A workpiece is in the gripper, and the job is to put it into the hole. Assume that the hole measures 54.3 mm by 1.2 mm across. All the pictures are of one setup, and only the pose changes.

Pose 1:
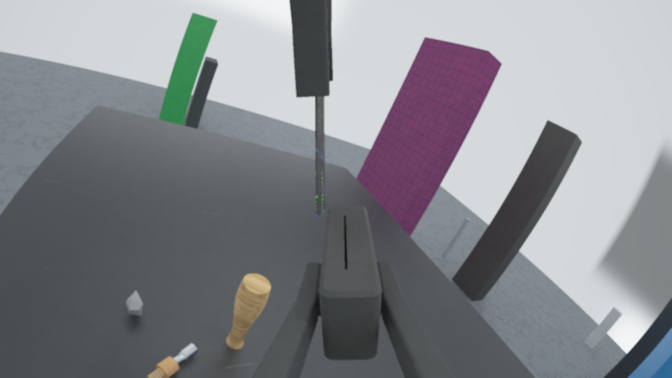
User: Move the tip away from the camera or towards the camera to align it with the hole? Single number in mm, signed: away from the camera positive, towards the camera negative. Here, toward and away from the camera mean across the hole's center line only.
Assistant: -11.8
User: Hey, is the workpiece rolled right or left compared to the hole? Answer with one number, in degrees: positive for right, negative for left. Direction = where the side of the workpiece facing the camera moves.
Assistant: 0
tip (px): [321, 212]

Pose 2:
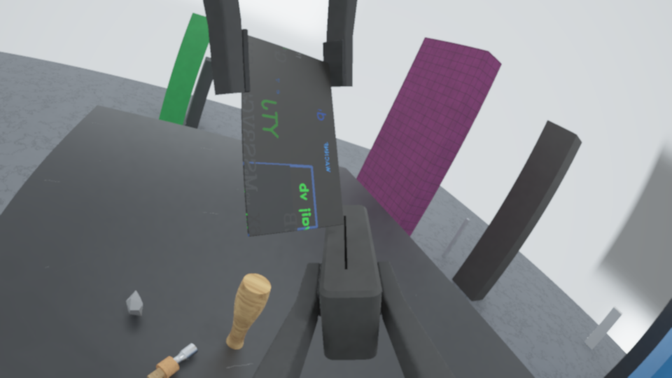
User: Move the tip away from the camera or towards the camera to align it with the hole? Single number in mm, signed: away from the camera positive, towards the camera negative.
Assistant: 10.6
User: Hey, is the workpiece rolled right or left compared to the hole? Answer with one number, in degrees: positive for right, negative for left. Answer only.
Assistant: -41
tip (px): [302, 230]

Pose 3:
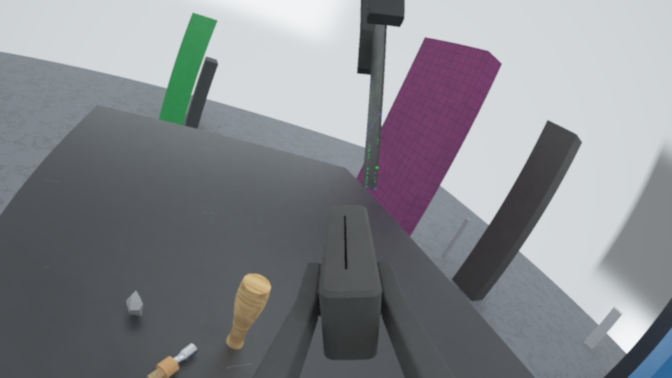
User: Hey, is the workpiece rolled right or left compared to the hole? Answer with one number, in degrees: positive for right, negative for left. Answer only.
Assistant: 0
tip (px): [367, 188]

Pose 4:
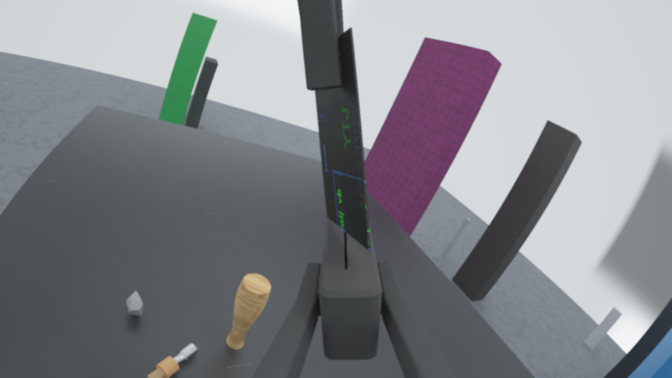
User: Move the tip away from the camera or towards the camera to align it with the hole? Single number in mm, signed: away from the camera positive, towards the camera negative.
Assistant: 0.0
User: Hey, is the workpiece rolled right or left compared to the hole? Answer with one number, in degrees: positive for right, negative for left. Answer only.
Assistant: 21
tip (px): [345, 231]

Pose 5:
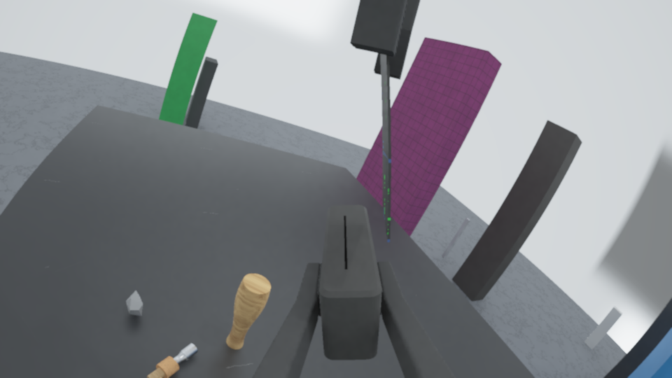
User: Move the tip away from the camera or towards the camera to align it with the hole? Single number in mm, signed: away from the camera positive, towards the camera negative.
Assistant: 10.6
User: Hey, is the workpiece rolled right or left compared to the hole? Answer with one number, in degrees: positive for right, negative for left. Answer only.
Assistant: -5
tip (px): [385, 220]

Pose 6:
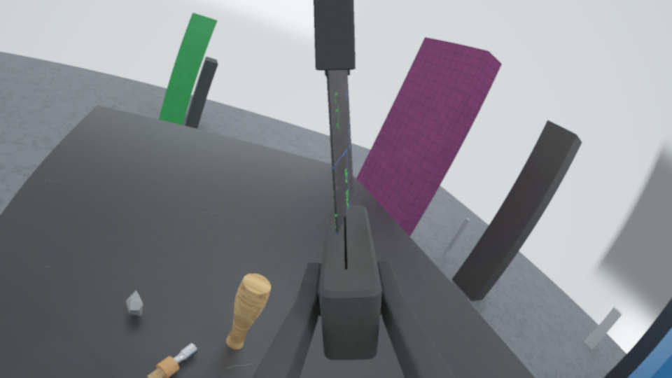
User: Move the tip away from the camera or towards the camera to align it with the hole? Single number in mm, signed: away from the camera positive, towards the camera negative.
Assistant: -7.6
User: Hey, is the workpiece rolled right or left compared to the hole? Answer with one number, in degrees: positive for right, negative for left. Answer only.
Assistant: -9
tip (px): [346, 210]

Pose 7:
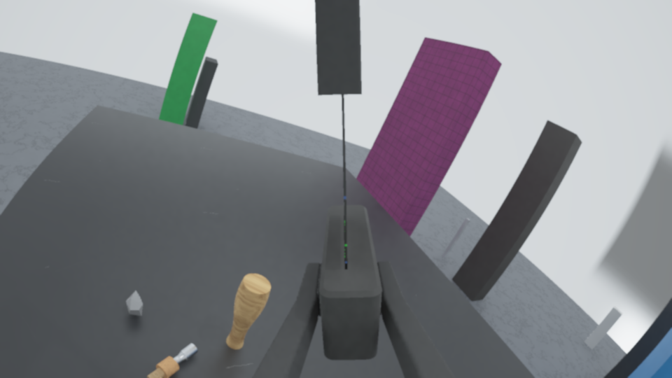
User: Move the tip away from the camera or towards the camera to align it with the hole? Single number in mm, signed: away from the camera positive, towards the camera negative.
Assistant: 0.0
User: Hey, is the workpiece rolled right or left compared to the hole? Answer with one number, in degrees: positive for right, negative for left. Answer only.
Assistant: 0
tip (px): [345, 233]

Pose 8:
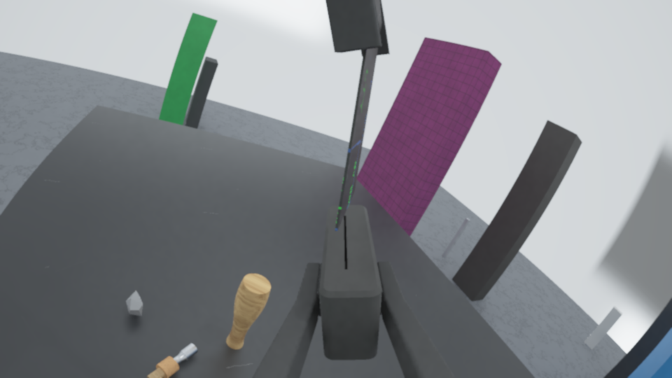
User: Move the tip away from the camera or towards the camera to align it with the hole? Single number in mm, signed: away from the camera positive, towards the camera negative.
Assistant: 10.0
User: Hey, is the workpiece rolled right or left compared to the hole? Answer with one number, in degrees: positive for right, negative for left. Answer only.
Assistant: -9
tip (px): [346, 207]
